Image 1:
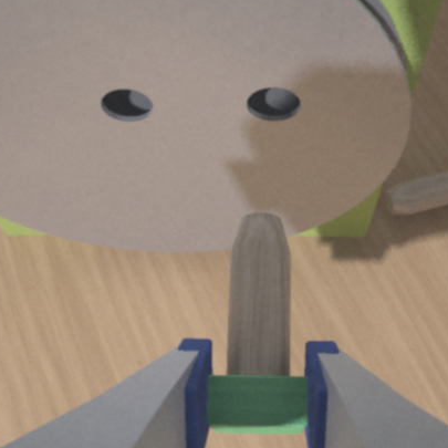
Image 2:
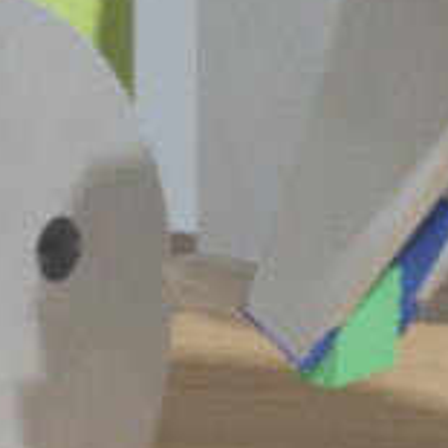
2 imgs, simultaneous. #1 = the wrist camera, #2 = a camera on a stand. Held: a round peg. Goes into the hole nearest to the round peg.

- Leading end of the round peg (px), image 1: (261, 221)
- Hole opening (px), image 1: (273, 104)
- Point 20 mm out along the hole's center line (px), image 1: (272, 165)
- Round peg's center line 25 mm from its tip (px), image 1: (259, 320)
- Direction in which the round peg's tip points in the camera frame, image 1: [0.01, -0.97, 0.26]
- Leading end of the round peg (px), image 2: (176, 278)
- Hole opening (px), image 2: (58, 249)
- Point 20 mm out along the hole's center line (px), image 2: (128, 261)
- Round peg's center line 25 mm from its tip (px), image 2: (270, 302)
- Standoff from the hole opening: 35.4 mm
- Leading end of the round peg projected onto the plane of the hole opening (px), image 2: (50, 256)
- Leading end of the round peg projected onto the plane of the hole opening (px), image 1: (264, 107)

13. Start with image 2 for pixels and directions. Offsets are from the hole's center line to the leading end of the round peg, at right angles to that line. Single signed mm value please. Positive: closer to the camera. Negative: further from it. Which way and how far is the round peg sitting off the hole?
2.1

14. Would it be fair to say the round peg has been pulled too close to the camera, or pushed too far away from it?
pulled

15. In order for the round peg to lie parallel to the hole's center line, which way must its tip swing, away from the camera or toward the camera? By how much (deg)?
Away, 1.1°

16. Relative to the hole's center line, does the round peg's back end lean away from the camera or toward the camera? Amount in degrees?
Away, 1.1°

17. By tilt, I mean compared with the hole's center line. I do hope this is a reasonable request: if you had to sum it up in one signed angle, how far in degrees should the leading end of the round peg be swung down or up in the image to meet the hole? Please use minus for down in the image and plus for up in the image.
-3.2°
